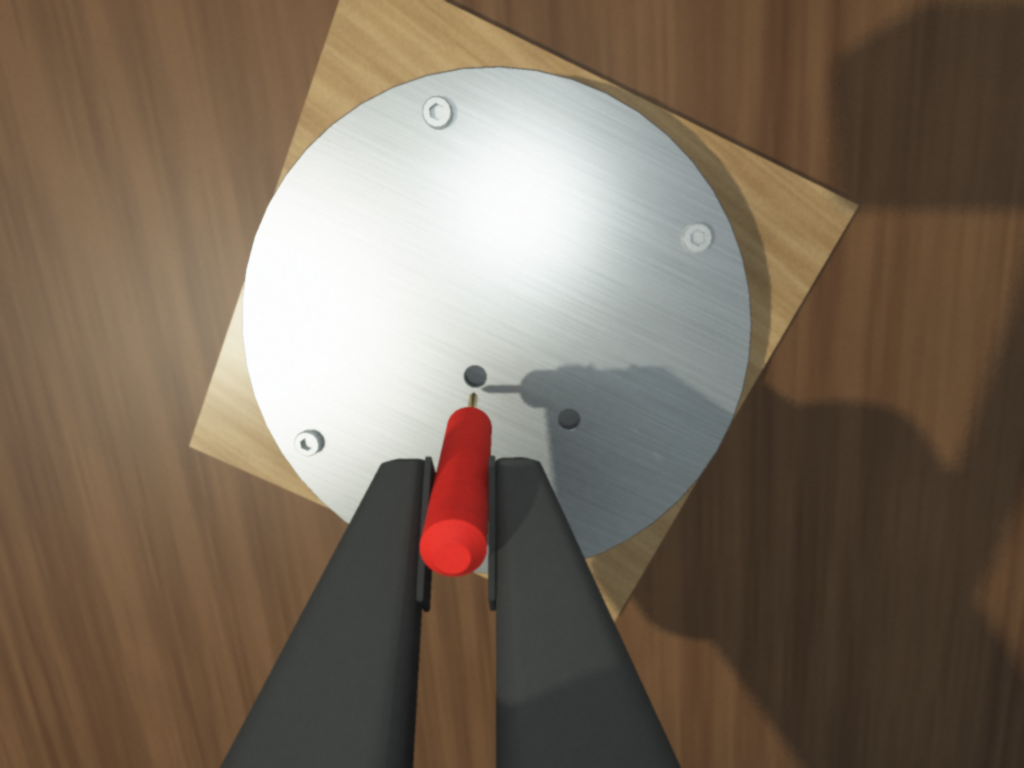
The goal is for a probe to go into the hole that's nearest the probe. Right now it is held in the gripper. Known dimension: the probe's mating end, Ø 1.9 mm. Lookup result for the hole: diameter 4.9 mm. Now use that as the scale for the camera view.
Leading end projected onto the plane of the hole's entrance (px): (475, 390)
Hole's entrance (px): (475, 376)

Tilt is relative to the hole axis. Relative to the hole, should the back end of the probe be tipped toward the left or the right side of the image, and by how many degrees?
Toward the left side, 4 degrees

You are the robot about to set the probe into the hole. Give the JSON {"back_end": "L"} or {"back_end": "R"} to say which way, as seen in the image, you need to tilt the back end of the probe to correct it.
{"back_end": "L"}
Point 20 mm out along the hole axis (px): (462, 399)
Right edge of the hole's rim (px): (486, 376)
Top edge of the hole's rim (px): (475, 365)
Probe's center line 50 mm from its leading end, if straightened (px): (430, 481)

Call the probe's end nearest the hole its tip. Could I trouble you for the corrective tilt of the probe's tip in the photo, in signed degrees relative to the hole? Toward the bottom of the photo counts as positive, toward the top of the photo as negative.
+6°

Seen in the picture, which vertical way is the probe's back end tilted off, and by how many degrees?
Down, 6°
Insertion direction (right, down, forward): [0.06, -0.23, 0.97]
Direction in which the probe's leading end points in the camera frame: [-0.02, -0.33, 0.94]

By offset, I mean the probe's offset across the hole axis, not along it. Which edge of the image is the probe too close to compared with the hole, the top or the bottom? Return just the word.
bottom
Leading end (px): (474, 392)
